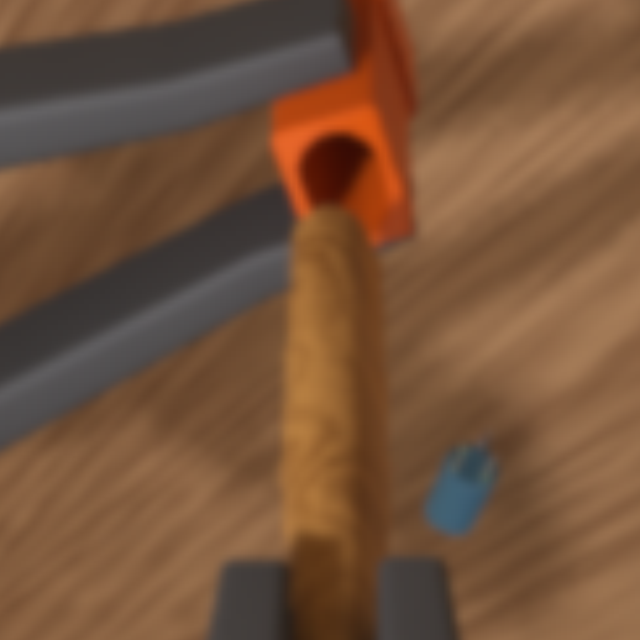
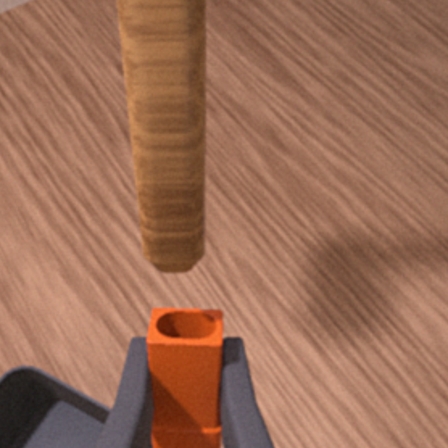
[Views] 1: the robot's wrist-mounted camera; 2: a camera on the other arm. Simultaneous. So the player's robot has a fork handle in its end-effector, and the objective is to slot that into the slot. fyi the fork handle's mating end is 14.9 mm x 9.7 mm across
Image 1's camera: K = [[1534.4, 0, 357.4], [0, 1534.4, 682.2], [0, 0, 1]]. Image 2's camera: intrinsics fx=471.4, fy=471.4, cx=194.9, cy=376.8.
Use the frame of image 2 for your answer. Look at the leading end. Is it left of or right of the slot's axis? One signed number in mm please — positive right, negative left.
-2.5

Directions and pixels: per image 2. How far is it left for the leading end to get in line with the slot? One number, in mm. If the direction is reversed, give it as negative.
-2.5

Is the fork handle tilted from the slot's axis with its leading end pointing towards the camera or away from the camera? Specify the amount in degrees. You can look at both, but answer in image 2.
0°
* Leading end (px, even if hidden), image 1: (338, 243)
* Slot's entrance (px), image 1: (344, 187)
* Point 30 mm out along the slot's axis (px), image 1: (344, 310)
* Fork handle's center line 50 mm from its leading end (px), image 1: (336, 490)
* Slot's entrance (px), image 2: (186, 324)
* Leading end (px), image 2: (174, 266)
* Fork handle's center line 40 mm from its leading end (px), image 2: (165, 77)
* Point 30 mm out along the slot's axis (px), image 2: (184, 222)
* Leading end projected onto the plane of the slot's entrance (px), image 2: (177, 324)
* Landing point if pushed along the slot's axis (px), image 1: (339, 171)
